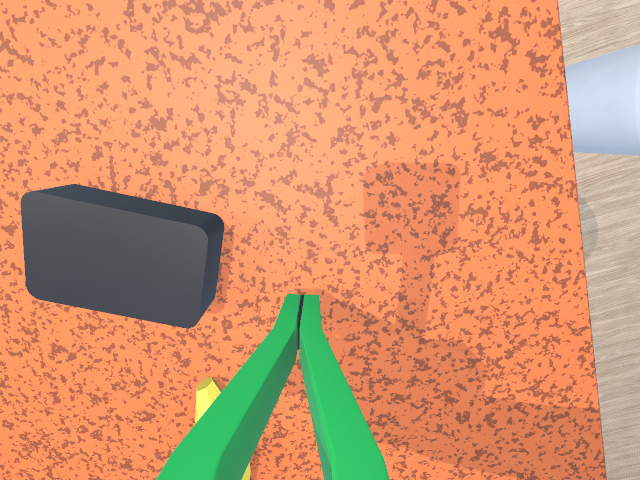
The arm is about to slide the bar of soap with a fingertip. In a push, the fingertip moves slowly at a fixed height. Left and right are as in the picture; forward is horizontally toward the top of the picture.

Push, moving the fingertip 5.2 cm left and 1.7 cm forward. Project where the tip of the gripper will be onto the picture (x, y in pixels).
[191, 275]

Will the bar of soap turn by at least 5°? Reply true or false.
false
